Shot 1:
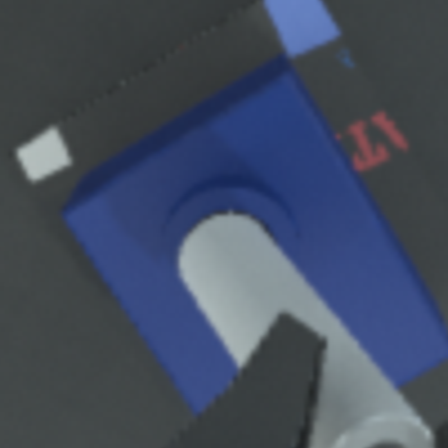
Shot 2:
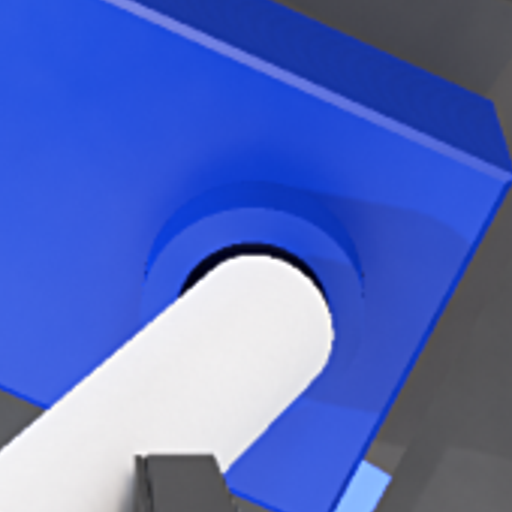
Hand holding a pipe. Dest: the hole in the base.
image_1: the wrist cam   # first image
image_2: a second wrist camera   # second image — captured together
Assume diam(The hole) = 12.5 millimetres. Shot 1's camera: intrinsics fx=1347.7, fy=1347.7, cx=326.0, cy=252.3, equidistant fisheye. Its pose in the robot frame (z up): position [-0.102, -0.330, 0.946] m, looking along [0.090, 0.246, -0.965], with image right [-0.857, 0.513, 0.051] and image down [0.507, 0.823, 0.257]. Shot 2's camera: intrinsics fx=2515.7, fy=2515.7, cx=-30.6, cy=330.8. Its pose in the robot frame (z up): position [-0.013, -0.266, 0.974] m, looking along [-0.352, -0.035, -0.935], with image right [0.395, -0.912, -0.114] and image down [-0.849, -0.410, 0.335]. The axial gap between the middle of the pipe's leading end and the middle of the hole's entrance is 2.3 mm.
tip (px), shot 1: [224, 257]
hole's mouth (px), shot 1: [230, 256]
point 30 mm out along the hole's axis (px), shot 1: [225, 328]
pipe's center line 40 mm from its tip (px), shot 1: [340, 413]
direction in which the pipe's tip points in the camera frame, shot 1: [-0.36, -0.40, 0.84]
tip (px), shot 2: [262, 325]
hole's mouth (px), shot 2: [252, 315]
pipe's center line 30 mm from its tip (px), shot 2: [110, 468]
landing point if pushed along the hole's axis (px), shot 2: [262, 316]
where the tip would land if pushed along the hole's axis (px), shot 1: [225, 252]
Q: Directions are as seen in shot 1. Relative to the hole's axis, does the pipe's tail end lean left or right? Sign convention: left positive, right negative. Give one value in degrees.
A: -19
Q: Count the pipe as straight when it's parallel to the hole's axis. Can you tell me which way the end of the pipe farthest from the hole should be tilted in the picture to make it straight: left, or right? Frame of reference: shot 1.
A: Left
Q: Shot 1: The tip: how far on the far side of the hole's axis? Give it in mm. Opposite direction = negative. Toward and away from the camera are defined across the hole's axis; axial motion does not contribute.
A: -0.5
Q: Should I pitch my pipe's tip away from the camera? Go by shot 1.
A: Yes.
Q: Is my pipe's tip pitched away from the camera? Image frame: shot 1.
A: No.
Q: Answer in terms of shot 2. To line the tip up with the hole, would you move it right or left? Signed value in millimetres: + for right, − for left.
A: -0.8
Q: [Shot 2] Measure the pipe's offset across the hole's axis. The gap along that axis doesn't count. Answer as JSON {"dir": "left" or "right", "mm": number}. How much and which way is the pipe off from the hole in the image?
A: {"dir": "right", "mm": 0.8}
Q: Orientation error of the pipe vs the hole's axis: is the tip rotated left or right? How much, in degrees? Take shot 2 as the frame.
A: right, 21 degrees
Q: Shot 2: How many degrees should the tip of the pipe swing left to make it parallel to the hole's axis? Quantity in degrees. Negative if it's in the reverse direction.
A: 21
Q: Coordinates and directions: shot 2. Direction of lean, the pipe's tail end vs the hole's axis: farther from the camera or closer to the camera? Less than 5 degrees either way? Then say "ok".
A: ok
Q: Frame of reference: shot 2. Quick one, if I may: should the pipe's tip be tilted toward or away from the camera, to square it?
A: Away
